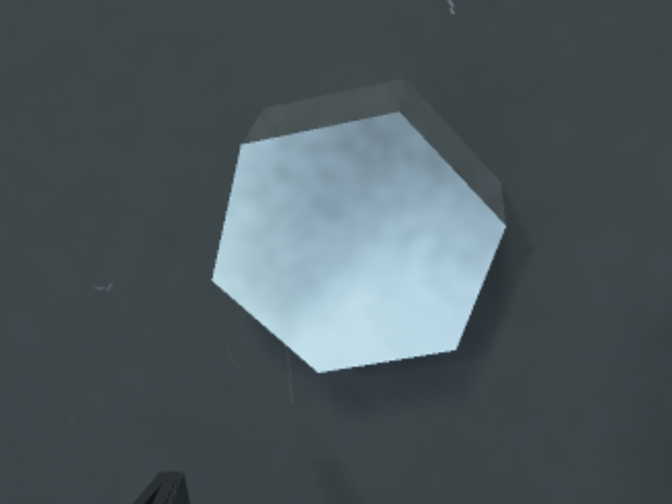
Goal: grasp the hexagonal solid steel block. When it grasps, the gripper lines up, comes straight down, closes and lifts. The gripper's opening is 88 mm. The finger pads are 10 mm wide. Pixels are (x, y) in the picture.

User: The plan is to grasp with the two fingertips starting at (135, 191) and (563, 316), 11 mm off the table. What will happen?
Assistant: It's held firmly, and lifts cleanly.
